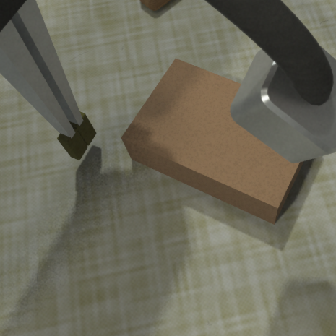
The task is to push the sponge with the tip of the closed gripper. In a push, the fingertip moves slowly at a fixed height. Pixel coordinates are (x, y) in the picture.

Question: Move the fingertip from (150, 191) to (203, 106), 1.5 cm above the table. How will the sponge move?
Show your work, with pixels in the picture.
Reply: In the picture, it goes mostly up.
The center of mass is at (223, 138).
The push's line passes left of the center of mass.
Pushing up, left of the center of mass, turns it clockwise.
Answer: It slides, and turns clockwise by about 45° (seen from above).
